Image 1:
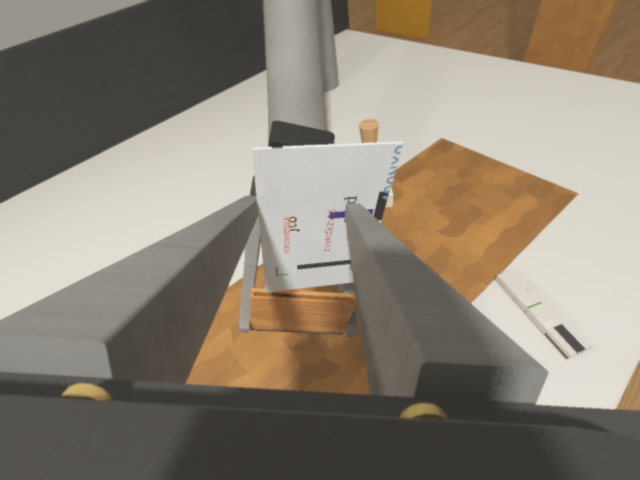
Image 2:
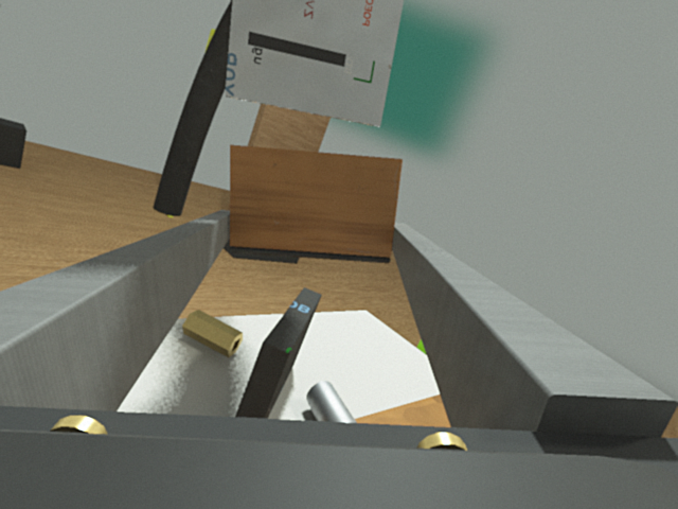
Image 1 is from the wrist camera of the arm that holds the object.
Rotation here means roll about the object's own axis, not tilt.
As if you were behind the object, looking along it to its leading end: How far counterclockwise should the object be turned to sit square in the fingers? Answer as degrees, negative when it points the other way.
-12.4
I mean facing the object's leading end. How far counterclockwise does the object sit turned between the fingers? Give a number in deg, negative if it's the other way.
-12.4
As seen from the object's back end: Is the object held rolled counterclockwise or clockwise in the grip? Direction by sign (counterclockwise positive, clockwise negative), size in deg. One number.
12.4
